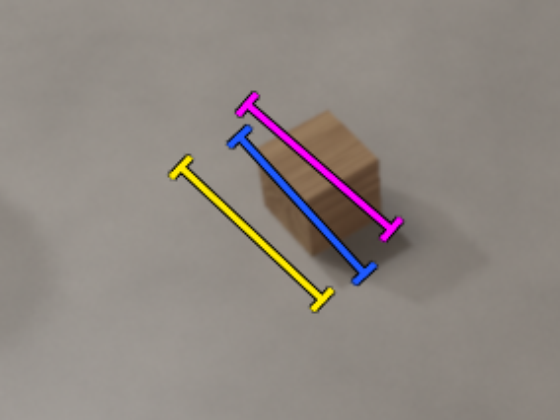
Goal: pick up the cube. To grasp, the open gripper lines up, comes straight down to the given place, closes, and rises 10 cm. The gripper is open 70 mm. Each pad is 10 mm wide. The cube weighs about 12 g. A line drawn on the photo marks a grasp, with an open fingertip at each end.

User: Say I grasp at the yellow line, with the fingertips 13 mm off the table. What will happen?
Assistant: The fingers miss it, and close on air.
